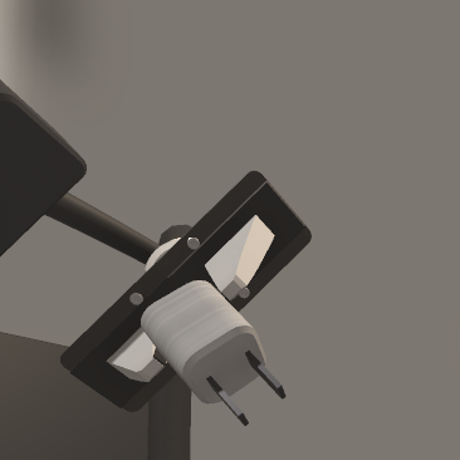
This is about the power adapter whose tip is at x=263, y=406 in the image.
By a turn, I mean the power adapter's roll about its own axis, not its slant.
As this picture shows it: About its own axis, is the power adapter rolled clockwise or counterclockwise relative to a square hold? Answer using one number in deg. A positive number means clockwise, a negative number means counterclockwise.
18

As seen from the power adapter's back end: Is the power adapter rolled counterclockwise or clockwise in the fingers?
Counterclockwise

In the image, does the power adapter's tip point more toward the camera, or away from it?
Toward

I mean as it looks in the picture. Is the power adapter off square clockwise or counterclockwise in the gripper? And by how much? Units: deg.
Clockwise, 18 degrees

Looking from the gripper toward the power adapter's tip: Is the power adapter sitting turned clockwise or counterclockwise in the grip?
Counterclockwise
